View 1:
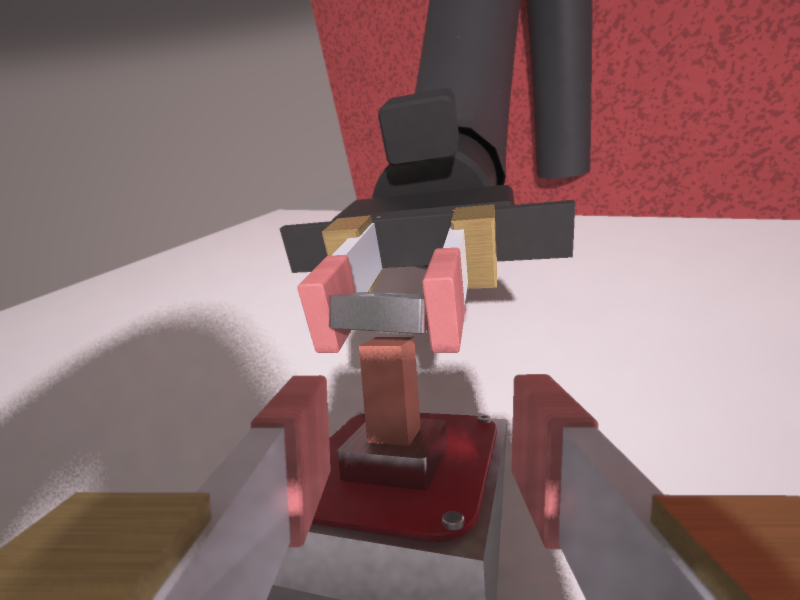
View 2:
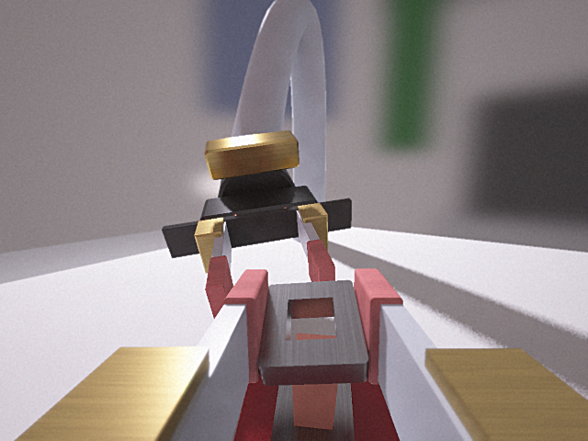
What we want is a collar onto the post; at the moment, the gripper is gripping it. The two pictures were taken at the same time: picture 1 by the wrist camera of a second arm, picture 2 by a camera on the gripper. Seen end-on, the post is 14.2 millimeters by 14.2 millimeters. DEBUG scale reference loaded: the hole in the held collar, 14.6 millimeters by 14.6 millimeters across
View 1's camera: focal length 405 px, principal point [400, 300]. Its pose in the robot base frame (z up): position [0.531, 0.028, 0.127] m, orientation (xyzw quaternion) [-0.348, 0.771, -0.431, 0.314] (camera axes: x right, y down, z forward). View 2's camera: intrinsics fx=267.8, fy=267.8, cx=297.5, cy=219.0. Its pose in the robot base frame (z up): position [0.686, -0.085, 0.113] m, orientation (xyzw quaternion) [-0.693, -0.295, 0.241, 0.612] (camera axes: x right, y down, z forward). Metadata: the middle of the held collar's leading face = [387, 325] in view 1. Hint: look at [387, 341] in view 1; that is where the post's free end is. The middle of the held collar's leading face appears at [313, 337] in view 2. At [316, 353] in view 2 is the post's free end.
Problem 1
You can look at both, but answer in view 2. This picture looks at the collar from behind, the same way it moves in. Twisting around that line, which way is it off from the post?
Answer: Counterclockwise.
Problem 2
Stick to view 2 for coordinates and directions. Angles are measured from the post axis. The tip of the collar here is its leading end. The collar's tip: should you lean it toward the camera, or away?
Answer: toward
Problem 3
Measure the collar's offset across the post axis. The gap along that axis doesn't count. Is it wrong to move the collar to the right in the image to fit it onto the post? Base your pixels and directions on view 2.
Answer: No
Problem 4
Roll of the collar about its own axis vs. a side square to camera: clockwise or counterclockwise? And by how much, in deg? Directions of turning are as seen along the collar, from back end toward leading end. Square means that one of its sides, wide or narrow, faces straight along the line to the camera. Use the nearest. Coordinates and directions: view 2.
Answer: 4 deg clockwise
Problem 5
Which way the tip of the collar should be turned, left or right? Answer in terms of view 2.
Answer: It should be turned to the left.
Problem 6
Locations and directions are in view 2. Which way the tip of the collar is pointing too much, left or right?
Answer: It points too much to the right.
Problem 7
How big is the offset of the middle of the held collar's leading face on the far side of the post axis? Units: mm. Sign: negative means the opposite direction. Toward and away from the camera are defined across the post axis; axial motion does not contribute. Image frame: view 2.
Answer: 2
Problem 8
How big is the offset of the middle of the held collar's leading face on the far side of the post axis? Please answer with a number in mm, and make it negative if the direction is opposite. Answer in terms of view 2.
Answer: 2
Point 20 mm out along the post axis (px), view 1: [382, 280]
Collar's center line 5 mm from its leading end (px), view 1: [388, 310]
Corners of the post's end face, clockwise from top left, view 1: [358, 346], [375, 337], [414, 336], [401, 345]
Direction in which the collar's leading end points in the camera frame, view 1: [-0.03, 1.00, 0.06]
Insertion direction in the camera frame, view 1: [0.07, 0.99, 0.09]
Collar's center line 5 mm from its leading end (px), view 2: [311, 327]
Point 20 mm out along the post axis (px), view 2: [317, 309]
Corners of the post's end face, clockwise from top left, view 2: [296, 332], [337, 335], [338, 376], [291, 372]
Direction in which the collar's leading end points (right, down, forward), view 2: [0.10, 0.84, 0.53]
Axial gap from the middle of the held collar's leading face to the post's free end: 5 mm
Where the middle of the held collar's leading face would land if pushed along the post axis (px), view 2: [312, 348]
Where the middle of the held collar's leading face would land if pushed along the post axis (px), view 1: [388, 342]
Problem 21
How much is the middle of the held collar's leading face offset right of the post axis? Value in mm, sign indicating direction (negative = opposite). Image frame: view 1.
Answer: 0
